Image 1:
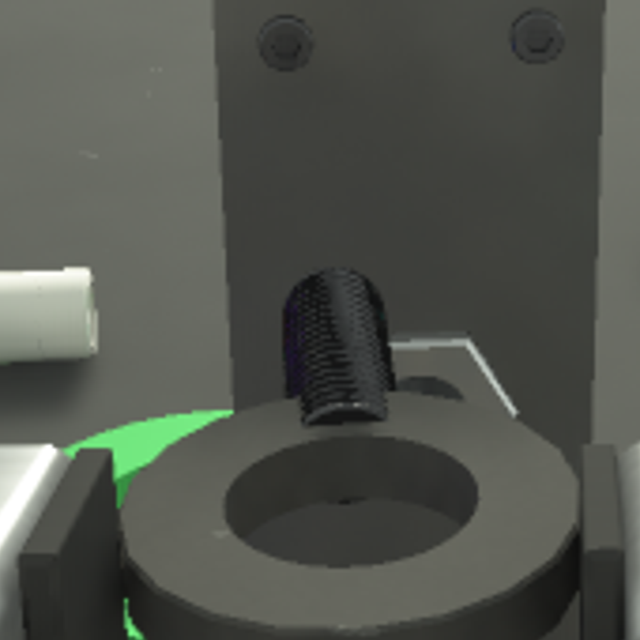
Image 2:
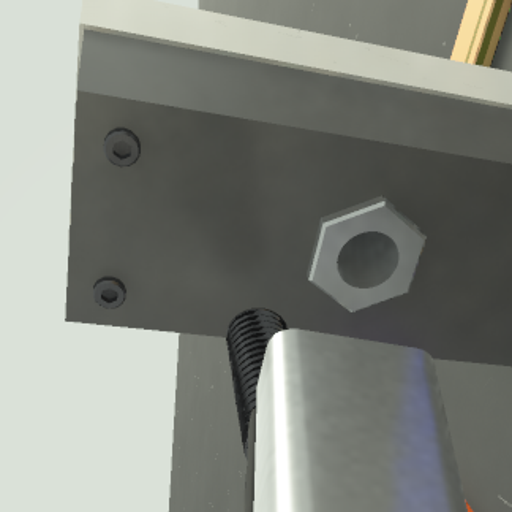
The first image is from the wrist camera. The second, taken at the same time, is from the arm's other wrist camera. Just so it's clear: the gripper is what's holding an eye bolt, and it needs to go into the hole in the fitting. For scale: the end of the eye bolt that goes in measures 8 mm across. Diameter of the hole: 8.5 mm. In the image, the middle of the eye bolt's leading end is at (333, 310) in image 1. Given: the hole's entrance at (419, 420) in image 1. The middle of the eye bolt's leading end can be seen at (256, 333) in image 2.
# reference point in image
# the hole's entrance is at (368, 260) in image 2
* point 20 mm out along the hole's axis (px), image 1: (440, 546)
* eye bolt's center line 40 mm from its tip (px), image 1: (360, 602)
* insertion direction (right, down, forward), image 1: [-0.15, -0.41, 0.90]
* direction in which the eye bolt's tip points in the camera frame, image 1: [-0.15, -0.41, 0.90]
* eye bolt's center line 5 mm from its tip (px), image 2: (261, 355)
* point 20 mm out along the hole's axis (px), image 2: (404, 345)
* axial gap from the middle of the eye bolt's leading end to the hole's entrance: 9.2 mm
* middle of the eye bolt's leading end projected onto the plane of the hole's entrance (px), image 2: (248, 295)
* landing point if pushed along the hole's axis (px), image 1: (328, 262)
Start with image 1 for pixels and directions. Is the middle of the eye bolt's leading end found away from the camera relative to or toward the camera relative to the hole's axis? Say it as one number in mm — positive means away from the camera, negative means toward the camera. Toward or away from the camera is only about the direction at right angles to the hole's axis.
-15.6
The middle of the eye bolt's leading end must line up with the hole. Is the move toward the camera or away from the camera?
away
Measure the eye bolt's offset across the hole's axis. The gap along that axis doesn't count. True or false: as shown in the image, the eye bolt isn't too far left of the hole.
False
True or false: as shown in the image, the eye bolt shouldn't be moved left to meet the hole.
True
